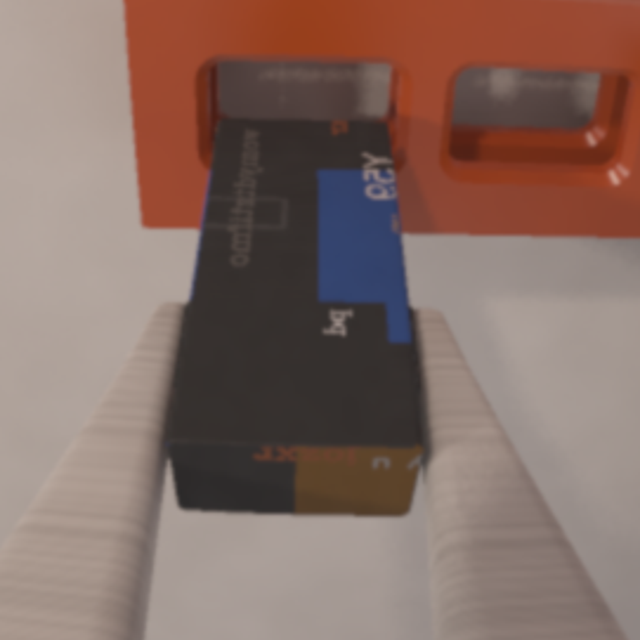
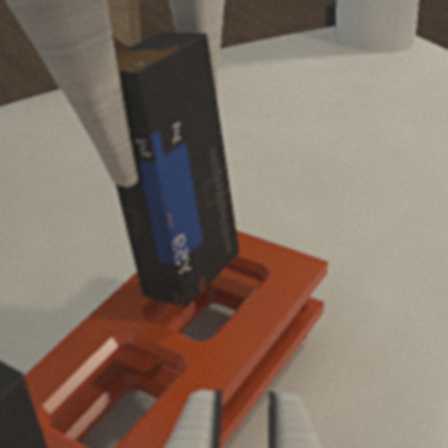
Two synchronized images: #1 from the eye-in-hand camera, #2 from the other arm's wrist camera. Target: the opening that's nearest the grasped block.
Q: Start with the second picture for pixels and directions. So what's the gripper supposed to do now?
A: Tilt the grasped block's tail end 6° right and 4° toward the camera, pivoting on its leading end. Shift the grasped block 4 mm right and 3 mm toward the camera. Then push it straight in.
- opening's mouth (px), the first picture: (303, 119)
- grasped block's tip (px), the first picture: (302, 156)
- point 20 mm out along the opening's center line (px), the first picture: (302, 173)
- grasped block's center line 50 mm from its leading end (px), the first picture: (297, 373)
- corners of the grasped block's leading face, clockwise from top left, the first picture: (217, 117), (389, 120), (382, 193), (220, 190)
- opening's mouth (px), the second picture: (207, 291)
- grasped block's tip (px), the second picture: (192, 273)
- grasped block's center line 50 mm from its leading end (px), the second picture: (161, 114)
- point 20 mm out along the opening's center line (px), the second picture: (204, 236)
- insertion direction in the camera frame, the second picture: [0.02, 0.74, 0.67]
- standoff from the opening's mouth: 5 mm
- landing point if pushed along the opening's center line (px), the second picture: (193, 286)
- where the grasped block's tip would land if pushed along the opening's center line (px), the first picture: (302, 144)

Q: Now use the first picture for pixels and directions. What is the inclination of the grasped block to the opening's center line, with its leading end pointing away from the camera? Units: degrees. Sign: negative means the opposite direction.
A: -8

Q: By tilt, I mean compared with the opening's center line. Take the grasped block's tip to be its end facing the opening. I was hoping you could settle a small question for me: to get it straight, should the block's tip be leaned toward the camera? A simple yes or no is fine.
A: No

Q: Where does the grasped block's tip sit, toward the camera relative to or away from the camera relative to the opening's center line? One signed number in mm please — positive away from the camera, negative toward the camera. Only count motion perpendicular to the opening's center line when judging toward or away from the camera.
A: +5
